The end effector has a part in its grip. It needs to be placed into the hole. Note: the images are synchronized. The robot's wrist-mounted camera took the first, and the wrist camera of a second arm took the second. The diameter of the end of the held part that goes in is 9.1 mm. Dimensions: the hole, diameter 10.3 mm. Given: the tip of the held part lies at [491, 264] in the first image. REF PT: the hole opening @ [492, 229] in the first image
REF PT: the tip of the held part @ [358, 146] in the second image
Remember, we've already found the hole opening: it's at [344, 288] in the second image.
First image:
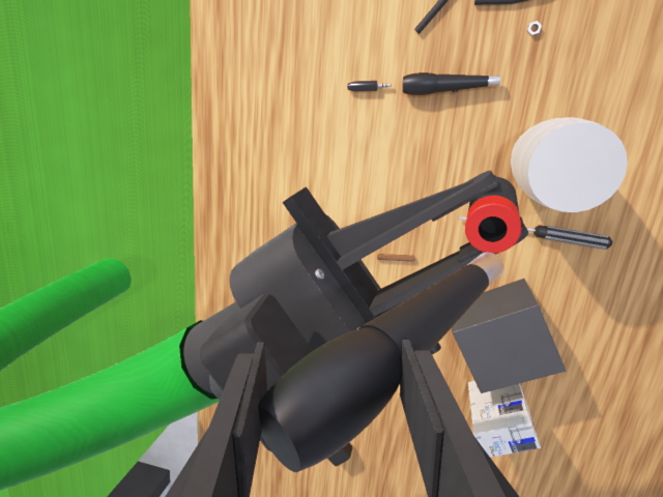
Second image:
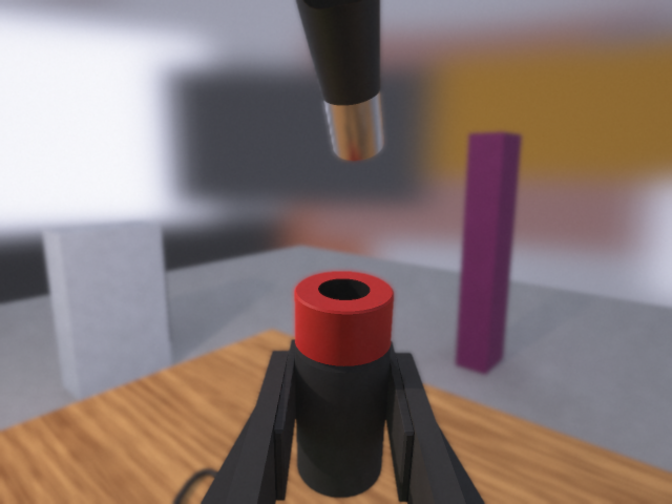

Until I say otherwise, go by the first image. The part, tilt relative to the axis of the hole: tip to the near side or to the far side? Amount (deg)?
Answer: near side, 4 degrees
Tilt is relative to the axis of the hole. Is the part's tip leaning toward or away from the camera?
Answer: It's leaning toward the camera.
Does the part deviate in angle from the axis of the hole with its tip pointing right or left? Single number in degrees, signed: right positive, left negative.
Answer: 27
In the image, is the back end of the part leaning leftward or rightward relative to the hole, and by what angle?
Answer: Leftward, 27°
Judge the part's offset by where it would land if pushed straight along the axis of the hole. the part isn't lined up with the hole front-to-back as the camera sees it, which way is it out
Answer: back, away from the camera
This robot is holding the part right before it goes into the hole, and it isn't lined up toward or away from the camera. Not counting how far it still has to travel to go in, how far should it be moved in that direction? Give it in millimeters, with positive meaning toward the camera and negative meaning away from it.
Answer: +2 mm
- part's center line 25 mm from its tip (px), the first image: [447, 299]
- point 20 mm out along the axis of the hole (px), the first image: [492, 249]
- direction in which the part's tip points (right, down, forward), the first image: [0.72, -0.38, 0.58]
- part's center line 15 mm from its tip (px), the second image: [346, 60]
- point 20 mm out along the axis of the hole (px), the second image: [347, 189]
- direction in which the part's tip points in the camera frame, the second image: [0.16, 0.69, 0.70]
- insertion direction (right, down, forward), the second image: [-0.02, 0.94, 0.34]
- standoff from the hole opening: 28 mm
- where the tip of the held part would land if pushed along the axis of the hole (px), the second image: [353, 291]
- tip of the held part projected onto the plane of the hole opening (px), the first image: [492, 234]
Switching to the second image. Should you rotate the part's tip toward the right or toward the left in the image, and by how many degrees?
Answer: Toward the left, 9°
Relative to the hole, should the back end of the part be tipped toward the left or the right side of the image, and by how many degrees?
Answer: Toward the right side, 9 degrees
